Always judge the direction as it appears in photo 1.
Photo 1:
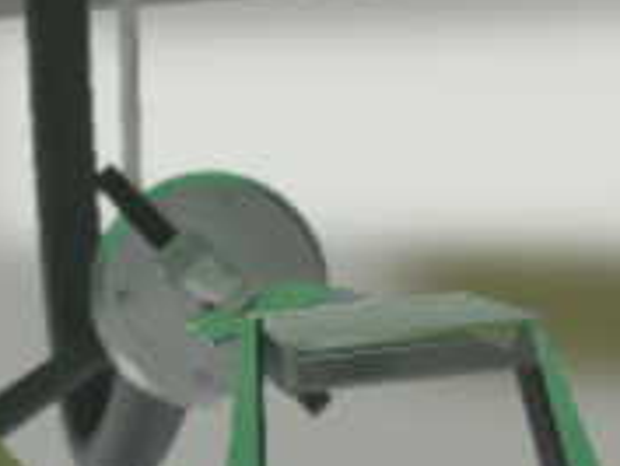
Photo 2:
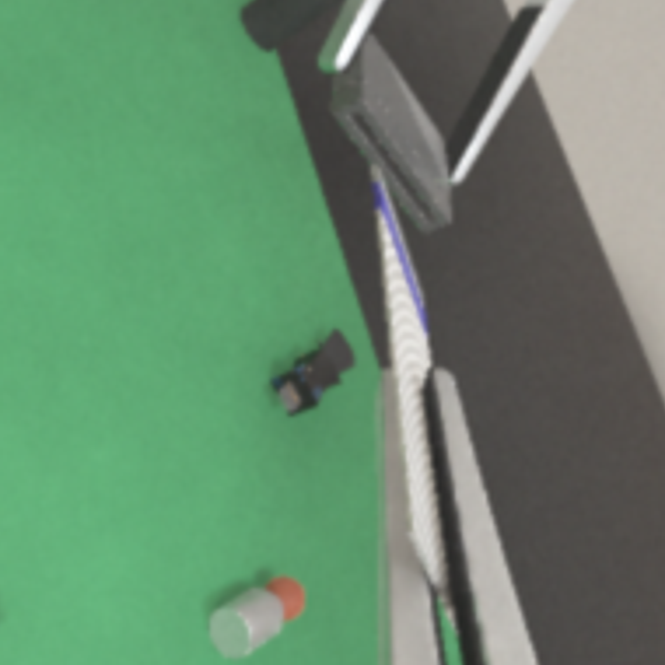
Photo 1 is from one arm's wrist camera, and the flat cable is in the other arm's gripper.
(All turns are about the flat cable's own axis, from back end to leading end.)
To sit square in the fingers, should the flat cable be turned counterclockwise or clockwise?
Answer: counterclockwise
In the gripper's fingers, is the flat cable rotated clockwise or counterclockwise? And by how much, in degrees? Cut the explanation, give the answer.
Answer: clockwise, 23°
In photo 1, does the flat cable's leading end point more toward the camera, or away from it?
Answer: toward
